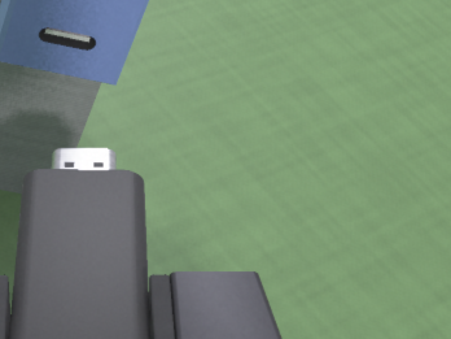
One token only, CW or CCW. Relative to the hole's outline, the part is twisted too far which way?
CCW

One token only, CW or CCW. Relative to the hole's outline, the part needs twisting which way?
CW

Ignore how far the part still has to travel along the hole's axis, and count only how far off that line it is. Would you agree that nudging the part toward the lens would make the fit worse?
Yes

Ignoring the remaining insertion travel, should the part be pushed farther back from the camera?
Yes.

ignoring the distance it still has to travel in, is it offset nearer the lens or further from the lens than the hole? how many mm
nearer the lens, 0.7 mm

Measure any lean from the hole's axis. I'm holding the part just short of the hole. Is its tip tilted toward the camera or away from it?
Away from the camera.

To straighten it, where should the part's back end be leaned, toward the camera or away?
It should be leaned away from the camera.

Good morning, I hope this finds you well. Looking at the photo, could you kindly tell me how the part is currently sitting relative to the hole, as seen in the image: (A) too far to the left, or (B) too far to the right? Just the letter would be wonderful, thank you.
B

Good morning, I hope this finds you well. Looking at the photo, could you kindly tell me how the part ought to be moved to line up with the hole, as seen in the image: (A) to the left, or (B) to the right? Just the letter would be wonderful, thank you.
A
